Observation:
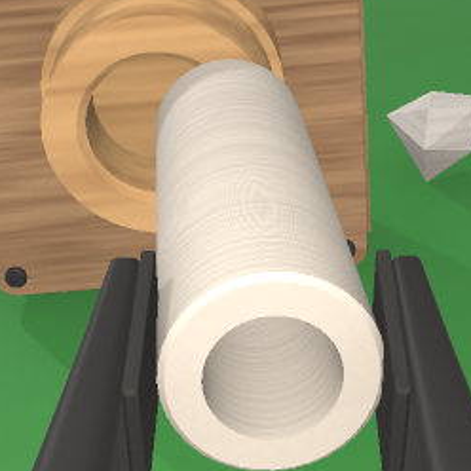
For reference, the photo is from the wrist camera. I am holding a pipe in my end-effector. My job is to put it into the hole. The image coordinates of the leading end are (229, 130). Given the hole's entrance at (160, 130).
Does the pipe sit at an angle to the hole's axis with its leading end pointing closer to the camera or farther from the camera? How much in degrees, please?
6.9° farther
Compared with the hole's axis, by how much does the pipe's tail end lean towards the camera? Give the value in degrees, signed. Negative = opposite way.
6.9
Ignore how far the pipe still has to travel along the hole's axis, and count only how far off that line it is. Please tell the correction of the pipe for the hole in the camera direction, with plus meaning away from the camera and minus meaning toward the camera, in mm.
+3 mm
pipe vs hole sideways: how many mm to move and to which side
13 mm, left
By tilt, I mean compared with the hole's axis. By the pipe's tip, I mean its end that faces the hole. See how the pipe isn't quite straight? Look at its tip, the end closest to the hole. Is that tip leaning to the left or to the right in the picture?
Left
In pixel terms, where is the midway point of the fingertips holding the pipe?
(265, 304)
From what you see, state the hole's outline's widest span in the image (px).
150
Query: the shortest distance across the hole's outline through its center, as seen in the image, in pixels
135
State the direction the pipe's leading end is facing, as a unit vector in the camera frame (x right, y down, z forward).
[-0.09, -0.43, 0.90]
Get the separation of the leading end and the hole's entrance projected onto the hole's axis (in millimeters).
4
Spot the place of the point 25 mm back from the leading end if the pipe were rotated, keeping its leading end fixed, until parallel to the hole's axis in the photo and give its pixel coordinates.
(230, 195)
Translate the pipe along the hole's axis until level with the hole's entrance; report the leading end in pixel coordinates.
(229, 121)
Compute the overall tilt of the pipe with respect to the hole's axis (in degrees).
7.3
